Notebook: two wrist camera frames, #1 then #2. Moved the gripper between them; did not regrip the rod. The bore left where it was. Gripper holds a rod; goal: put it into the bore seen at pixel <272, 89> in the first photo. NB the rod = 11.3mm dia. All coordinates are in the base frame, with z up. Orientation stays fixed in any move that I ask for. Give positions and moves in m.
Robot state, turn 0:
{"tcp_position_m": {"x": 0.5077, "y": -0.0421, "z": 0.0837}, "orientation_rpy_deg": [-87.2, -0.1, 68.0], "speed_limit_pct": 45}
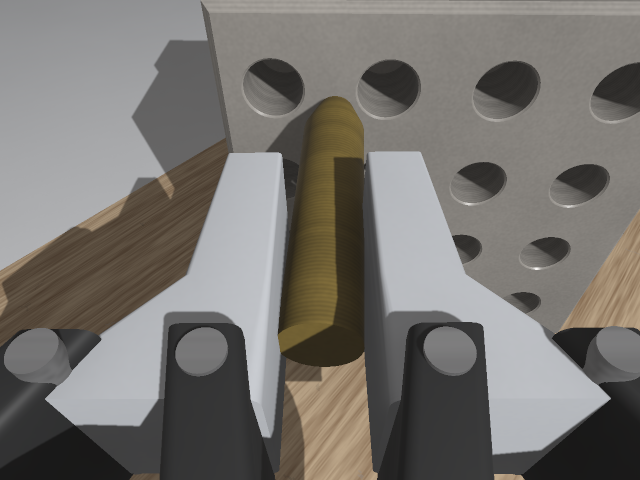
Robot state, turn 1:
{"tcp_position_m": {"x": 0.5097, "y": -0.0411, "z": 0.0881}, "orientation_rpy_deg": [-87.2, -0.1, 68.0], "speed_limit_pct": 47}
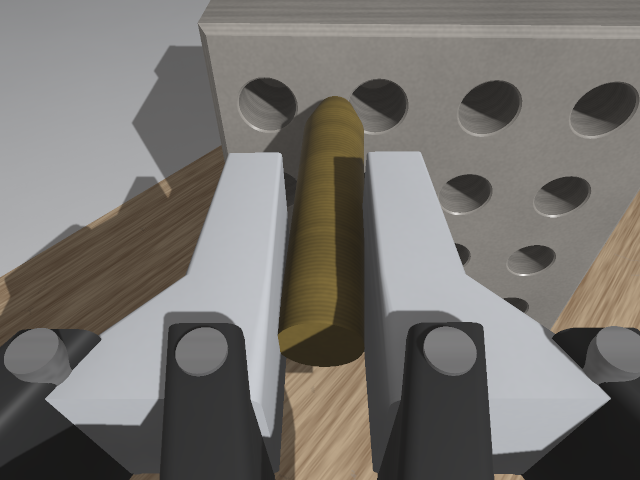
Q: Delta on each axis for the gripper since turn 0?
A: {"x": 0.0020, "y": 0.0010, "z": 0.0044}

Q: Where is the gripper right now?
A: {"x": 0.5097, "y": -0.0411, "z": 0.0881}
